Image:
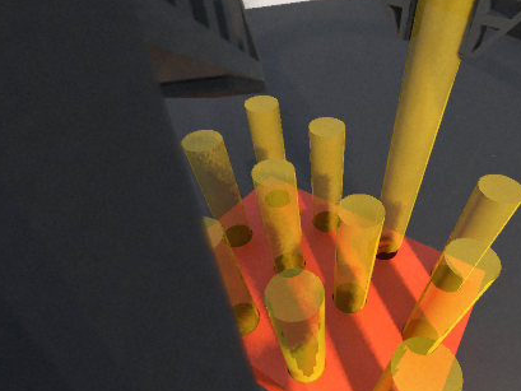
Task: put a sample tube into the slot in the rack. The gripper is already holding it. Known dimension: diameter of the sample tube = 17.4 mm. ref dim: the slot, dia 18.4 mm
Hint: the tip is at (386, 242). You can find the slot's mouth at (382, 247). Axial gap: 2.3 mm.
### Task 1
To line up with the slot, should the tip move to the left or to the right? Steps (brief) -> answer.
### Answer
Tip at (386, 242), slot at (382, 247)
Gap along the axis ≈ 2.3 mm
Pushed straight in, it lands at (385, 244)
Its miss has a component of 2.3 px to the right
Scale that way ≈ 1.66 px/mm
Offset = 2.3 / 1.66 = 1.4 mm
Answer: left

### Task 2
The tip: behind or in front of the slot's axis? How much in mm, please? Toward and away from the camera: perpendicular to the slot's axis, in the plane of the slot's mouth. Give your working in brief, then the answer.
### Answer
Tip at (386, 242), slot at (382, 247)
Gap along the axis ≈ 2.3 mm
Pushed straight in, it lands at (385, 244)
Its miss has a component of 3.9 px away from the viewer
Scale that way ≈ 1.26 px/mm
Offset = 3.9 / 1.26 = 3.1 mm
Answer: 3.1 mm behind
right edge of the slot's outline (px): (397, 251)
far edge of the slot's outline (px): (385, 236)
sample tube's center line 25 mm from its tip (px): (393, 213)
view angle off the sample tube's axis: 40 degrees
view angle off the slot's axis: 39 degrees
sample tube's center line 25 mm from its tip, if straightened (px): (394, 213)
